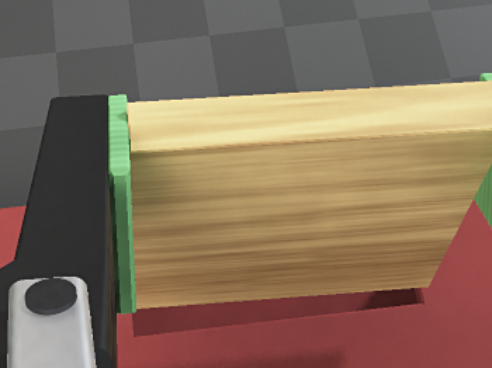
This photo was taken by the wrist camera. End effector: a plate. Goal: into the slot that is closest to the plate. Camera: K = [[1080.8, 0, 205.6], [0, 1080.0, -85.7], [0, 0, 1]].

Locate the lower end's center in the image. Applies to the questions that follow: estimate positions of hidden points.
x=281, y=276
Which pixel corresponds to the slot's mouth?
x=275, y=292
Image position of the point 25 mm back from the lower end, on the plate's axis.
x=296, y=210
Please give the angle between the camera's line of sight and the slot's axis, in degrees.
16°
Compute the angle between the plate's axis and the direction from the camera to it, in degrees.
22°
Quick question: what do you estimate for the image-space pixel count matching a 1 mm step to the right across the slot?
6.1
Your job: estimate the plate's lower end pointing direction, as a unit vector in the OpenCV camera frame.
[-0.03, 0.64, 0.77]
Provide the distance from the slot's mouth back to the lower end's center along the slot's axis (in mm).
10 mm
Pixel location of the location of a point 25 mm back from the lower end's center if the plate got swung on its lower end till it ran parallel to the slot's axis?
x=296, y=224
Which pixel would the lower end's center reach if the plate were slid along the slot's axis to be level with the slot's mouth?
x=276, y=293
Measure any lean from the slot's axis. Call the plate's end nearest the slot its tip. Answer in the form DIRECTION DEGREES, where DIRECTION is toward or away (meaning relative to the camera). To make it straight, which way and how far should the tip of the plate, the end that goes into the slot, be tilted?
away 5
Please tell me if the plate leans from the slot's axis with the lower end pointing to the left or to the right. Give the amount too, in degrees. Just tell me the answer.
right, 1°
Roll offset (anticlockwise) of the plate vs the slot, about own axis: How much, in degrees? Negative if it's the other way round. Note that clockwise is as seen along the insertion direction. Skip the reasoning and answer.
-2
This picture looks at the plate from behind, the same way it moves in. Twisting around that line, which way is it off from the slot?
Clockwise.
